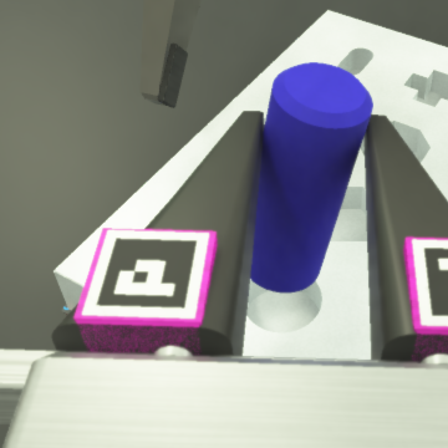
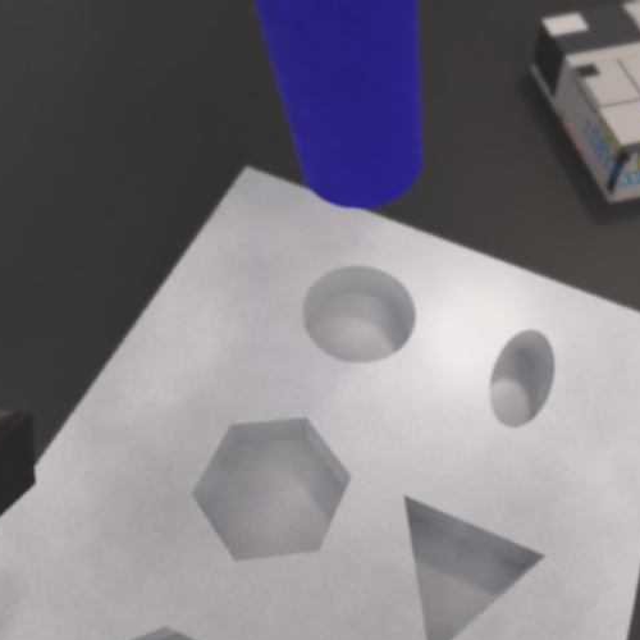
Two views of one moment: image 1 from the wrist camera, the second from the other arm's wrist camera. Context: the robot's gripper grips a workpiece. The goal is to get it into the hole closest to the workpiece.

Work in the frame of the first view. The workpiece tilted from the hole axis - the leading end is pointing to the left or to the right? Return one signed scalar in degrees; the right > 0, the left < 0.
-10.0

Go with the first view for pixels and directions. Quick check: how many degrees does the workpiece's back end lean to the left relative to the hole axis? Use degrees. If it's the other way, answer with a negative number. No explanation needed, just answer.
-10.0

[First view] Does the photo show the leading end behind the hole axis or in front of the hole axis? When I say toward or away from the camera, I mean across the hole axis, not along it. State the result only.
in front

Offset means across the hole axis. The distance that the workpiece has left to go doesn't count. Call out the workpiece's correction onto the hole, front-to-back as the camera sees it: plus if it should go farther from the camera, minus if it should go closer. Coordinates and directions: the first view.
+10.9 mm

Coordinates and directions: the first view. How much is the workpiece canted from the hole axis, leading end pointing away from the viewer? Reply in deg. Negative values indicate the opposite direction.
-0.9

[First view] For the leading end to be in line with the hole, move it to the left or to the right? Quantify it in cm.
0.06 cm right

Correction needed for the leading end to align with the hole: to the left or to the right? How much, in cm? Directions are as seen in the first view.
0.06 cm right

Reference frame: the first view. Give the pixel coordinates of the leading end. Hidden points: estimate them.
(279, 264)

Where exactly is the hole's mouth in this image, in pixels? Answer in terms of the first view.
(282, 298)

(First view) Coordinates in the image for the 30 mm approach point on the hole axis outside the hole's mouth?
(281, 229)

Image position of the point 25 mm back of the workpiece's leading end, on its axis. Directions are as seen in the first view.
(297, 193)

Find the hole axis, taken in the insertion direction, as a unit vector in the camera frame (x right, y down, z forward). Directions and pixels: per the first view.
[-0.03, 0.71, 0.71]

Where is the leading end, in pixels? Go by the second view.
(362, 168)

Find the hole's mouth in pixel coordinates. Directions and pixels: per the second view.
(359, 312)

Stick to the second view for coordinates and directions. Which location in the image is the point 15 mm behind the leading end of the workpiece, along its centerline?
(351, 98)

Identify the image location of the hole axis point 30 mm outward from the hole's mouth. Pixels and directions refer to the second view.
(370, 215)

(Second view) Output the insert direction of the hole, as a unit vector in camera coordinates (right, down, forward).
[-0.07, 0.47, 0.88]

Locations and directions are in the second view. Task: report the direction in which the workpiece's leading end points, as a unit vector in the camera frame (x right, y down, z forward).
[0.10, 0.43, 0.90]

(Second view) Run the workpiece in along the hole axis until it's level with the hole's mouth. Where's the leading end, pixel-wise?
(353, 267)

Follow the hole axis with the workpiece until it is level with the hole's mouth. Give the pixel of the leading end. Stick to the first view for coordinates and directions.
(280, 330)
